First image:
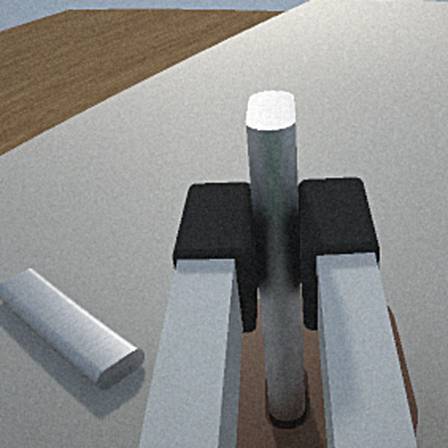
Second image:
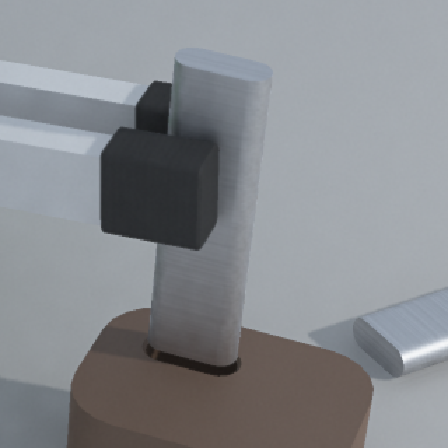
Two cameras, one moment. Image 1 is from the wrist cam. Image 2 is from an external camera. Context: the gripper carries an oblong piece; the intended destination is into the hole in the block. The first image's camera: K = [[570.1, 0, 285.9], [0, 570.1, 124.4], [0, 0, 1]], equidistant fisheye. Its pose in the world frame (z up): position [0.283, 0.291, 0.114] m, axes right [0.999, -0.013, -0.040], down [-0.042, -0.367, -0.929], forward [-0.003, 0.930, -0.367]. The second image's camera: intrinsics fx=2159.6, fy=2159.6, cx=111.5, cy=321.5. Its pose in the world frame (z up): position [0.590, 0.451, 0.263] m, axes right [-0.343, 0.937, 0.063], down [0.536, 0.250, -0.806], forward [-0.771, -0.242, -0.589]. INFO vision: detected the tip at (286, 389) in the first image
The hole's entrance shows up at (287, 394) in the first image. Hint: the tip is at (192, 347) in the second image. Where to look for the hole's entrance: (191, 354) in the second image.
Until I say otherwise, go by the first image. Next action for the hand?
It's lined up and straight, so slide it straight in.
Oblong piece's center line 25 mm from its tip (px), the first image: (281, 294)
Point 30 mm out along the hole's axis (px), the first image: (280, 279)
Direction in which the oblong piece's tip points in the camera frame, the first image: [0.04, 0.93, 0.36]
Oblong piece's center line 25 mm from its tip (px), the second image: (204, 235)
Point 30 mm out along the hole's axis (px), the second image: (206, 218)
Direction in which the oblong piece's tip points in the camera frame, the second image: [-0.07, 0.80, 0.59]
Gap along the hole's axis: 0.0016 m
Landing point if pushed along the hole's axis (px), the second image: (191, 354)
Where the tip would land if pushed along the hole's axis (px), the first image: (287, 394)
